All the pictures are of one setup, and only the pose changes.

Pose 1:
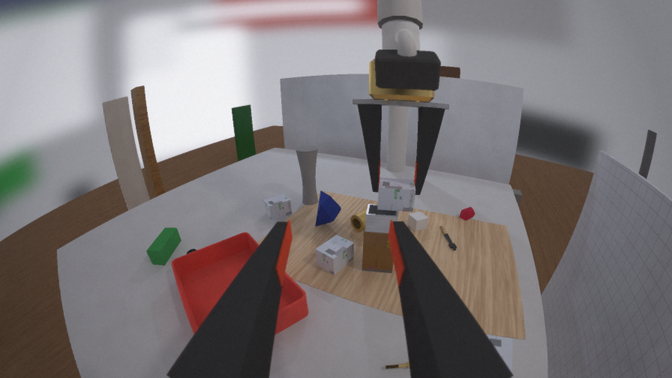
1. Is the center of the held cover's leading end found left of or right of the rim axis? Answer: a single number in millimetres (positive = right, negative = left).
15
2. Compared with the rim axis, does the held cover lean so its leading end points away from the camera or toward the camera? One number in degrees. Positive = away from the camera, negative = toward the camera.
0.0
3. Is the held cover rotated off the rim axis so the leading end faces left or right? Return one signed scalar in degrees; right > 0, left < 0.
0.0
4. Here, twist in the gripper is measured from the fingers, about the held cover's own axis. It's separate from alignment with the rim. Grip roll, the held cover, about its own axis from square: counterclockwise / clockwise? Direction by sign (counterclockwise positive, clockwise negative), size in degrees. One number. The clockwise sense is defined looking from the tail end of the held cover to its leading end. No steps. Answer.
0.0
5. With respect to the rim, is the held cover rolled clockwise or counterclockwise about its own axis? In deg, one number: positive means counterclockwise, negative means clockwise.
0.0
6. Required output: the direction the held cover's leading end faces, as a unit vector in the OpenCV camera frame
[0.02, 0.91, 0.41]

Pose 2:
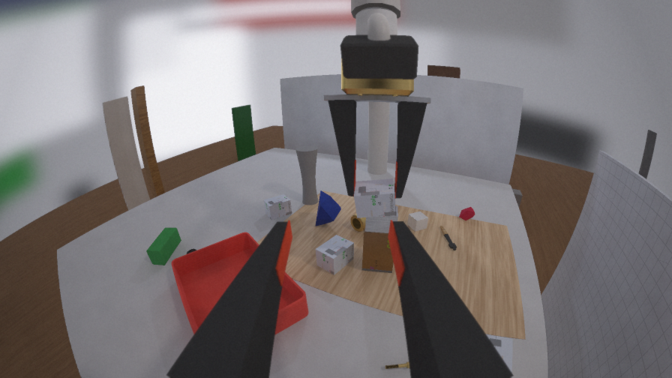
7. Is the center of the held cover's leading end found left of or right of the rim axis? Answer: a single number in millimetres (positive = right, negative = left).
-7
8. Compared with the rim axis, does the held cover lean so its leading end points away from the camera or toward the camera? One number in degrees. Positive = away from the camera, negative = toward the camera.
7.8
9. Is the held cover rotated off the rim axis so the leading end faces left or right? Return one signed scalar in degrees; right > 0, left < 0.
7.2
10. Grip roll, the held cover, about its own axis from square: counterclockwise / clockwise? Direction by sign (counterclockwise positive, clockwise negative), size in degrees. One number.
0.5
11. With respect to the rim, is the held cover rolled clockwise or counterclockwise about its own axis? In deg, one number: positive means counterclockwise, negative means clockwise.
3.8
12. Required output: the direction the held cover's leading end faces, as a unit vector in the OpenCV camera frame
[0.17, 0.85, 0.50]

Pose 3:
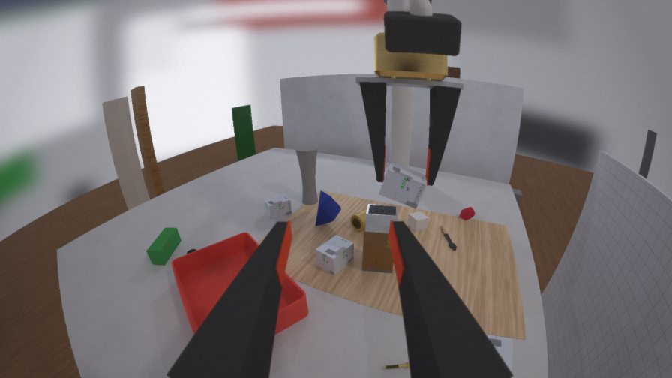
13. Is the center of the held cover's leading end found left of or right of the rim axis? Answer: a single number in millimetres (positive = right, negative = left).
17
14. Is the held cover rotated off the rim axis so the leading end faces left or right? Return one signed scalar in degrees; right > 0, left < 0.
-15.8
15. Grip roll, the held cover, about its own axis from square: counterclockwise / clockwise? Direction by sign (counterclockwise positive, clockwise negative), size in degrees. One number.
-7.1
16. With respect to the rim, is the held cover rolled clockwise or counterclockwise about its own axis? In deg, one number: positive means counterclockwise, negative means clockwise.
-7.2
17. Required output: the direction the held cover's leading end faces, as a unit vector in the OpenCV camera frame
[-0.25, 0.86, 0.45]

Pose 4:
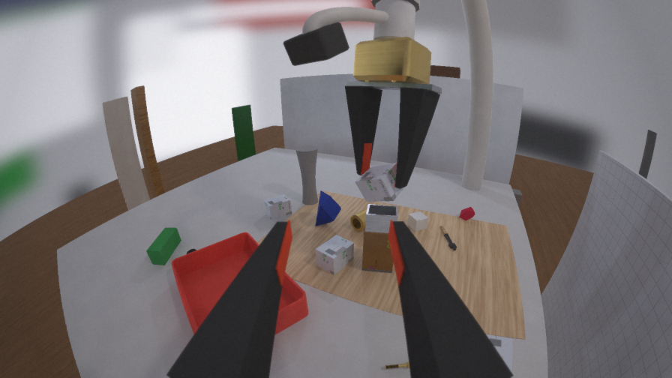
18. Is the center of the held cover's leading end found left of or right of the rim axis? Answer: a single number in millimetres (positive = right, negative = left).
3
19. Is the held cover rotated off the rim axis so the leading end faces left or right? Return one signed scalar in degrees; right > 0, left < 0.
28.8
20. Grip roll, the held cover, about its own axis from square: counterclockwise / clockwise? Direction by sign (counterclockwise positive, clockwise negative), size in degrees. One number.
3.8
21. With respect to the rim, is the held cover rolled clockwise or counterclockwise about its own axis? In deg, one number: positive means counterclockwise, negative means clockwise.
-34.6
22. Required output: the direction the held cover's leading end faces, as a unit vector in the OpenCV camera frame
[0.50, 0.81, 0.31]

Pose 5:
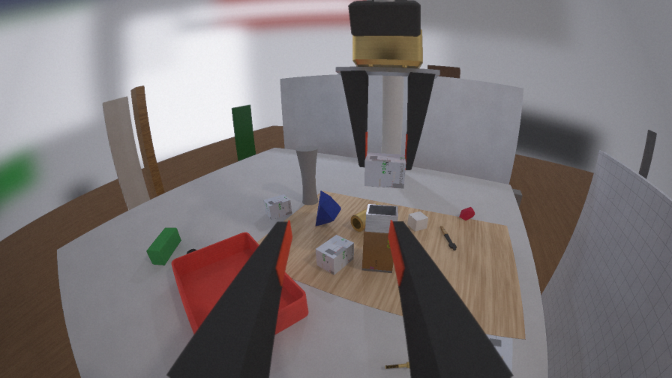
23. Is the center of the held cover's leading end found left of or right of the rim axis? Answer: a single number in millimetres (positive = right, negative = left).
0
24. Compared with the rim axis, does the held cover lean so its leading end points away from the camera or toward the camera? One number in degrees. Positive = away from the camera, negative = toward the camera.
0.0
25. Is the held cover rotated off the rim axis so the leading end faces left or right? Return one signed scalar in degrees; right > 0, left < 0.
0.0
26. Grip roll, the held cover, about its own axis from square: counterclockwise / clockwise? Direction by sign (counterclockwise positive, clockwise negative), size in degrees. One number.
0.0
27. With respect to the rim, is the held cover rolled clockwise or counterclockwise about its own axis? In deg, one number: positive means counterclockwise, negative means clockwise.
0.0
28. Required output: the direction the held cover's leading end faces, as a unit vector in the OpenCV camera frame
[0.02, 0.91, 0.41]

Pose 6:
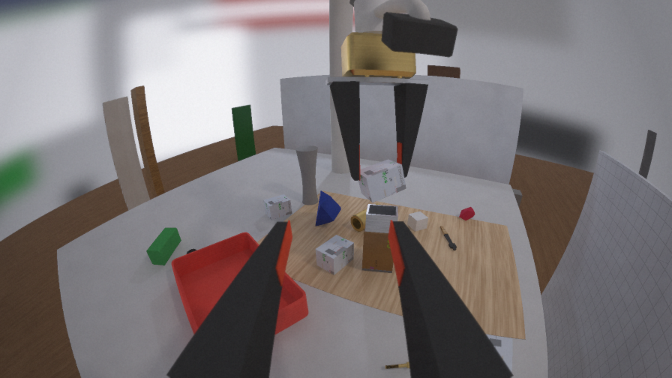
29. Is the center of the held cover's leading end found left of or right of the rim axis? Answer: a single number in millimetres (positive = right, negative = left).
0
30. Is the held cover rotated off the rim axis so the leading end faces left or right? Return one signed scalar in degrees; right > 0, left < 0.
14.5
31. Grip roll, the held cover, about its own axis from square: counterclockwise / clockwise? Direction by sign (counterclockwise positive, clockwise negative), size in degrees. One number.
9.4
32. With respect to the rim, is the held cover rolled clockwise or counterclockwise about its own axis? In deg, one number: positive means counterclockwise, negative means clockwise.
28.9
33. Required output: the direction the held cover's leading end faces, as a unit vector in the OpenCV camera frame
[0.27, 0.89, 0.36]

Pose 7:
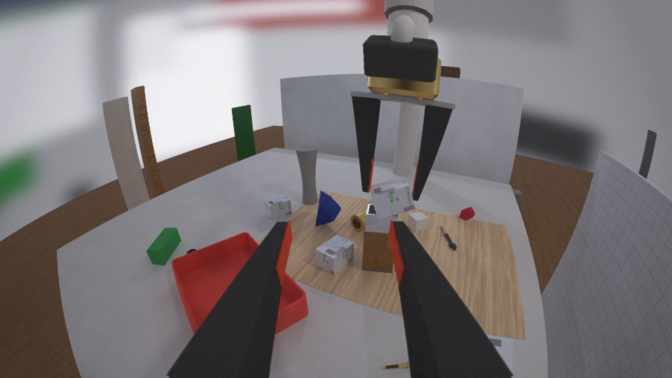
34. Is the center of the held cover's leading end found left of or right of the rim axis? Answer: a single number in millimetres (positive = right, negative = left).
14
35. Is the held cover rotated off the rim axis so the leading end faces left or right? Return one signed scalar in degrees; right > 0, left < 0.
18.0
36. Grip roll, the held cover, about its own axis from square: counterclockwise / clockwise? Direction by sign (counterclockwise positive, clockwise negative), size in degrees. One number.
13.9
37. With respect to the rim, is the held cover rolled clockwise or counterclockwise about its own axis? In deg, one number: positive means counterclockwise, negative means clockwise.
8.6
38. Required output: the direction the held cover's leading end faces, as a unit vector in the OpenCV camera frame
[0.32, 0.89, 0.33]
